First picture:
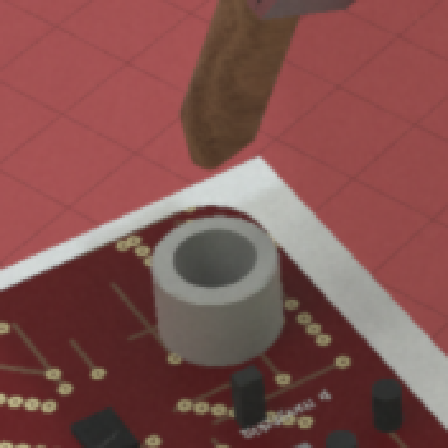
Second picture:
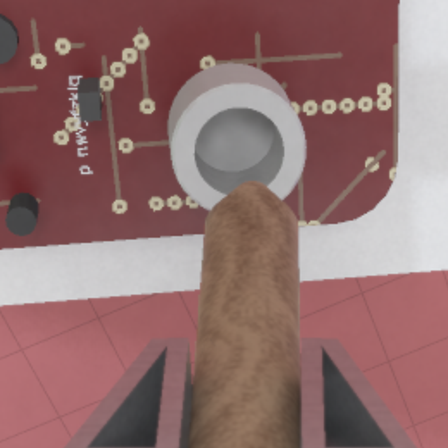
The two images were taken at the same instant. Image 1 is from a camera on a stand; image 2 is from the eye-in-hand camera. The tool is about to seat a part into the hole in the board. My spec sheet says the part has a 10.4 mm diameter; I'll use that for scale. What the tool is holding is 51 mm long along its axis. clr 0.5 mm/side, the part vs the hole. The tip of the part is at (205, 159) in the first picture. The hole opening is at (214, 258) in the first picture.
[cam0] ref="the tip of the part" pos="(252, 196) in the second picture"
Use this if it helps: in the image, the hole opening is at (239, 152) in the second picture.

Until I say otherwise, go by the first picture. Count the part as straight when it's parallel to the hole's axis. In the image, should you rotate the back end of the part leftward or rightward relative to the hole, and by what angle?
Leftward, 20°
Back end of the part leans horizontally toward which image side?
Right
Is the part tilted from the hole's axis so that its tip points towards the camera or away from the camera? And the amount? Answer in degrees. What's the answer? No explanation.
2° towards
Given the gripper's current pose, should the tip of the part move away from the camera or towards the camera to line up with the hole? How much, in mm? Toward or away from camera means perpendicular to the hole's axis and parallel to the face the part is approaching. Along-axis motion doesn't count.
0 mm
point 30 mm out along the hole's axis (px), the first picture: (198, 86)
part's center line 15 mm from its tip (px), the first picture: (237, 70)
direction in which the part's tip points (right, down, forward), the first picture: [-0.31, 0.74, 0.60]
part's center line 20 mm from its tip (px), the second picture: (249, 314)
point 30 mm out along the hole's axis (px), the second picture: (264, 232)
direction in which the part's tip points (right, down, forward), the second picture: [0.00, -0.73, 0.68]
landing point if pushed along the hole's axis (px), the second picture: (239, 152)
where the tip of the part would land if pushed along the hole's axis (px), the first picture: (214, 258)
